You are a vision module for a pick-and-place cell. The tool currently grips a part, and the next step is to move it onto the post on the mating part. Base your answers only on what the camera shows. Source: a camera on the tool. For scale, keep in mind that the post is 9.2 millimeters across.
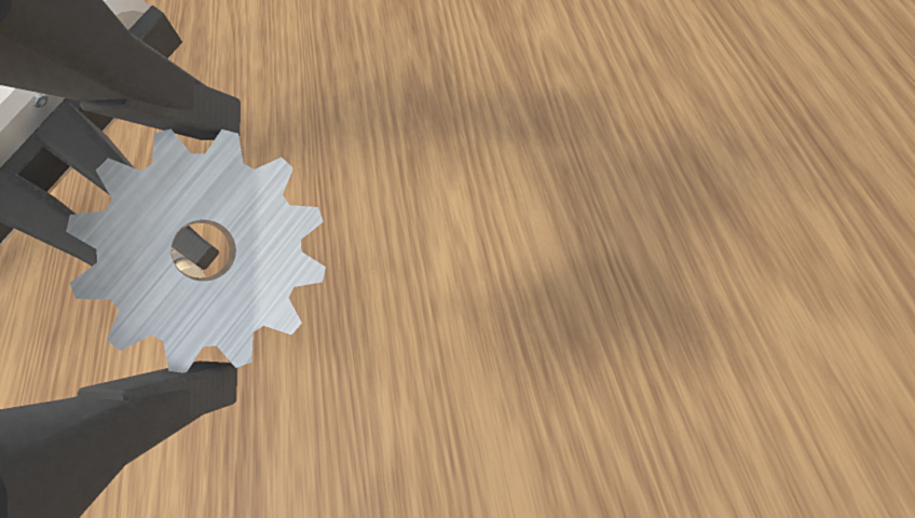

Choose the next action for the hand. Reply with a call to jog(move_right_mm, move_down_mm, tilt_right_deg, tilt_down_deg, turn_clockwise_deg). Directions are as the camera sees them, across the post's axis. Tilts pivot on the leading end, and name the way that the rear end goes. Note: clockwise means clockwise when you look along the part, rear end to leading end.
jog(0.2, 12.2, 1, 2, 0)
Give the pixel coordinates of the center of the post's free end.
(190, 283)
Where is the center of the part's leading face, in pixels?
(200, 250)
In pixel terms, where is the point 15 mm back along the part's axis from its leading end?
(203, 250)
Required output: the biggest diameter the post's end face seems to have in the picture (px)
34 px
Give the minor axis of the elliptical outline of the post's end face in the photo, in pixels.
31 px
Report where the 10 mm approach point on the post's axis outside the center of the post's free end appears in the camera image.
(191, 286)
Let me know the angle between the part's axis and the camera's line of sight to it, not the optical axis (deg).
2°
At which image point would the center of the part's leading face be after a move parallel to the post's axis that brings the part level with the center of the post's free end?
(188, 241)
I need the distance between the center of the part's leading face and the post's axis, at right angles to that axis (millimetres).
12.2 mm
